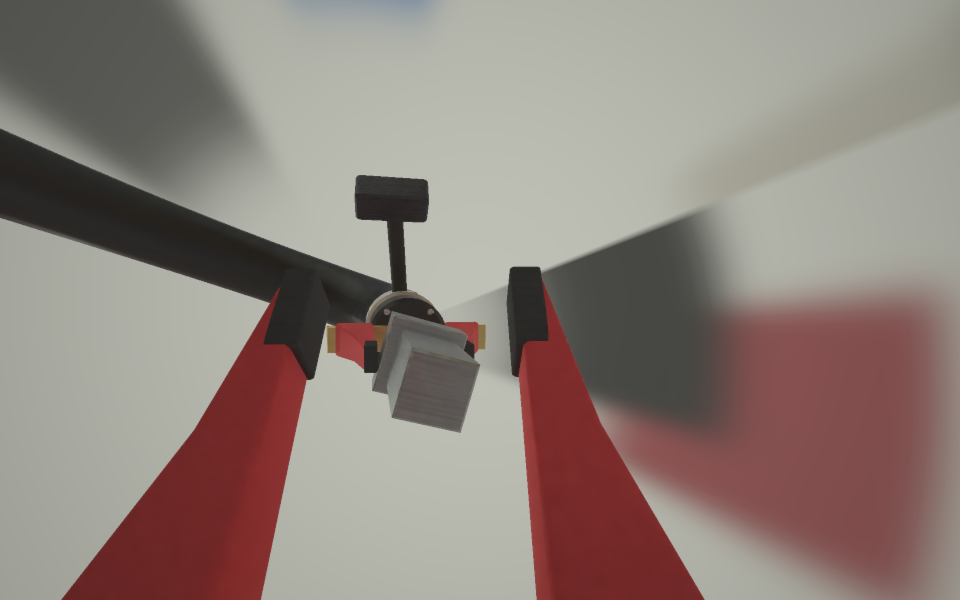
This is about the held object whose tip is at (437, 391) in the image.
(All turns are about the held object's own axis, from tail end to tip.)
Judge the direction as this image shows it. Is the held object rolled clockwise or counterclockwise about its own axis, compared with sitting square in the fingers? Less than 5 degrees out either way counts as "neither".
clockwise

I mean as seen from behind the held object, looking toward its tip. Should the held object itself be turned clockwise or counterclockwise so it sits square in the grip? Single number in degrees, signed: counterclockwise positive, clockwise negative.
-16

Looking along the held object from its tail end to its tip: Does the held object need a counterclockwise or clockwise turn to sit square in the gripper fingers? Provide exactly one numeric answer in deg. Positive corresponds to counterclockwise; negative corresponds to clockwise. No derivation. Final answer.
-16
